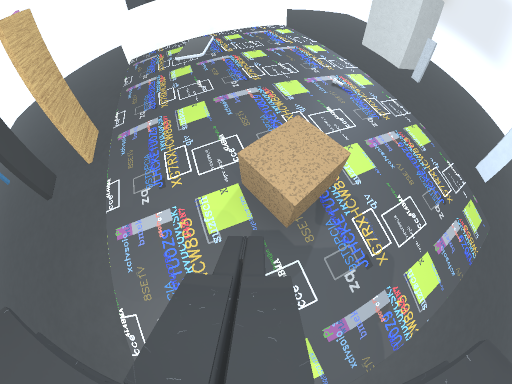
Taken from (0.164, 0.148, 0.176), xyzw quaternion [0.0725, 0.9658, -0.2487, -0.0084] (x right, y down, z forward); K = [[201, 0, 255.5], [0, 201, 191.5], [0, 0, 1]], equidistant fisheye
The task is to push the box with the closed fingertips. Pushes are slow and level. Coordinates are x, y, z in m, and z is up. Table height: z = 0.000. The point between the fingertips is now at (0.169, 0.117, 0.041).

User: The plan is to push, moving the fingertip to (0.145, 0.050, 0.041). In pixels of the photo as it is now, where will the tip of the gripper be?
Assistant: (263, 164)

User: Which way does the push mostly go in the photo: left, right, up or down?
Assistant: up

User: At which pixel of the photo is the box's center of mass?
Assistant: (293, 168)

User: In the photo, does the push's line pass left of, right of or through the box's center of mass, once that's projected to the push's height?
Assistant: Left of it

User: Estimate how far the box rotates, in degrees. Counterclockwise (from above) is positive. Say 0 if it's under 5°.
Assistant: -17

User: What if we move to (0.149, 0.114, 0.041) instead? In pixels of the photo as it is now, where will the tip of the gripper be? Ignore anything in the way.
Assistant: (272, 240)

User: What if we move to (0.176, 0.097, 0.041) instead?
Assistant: (231, 222)

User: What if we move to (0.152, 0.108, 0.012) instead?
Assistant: (266, 242)

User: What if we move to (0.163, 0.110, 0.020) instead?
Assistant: (253, 244)

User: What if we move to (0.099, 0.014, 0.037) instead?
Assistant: (303, 133)
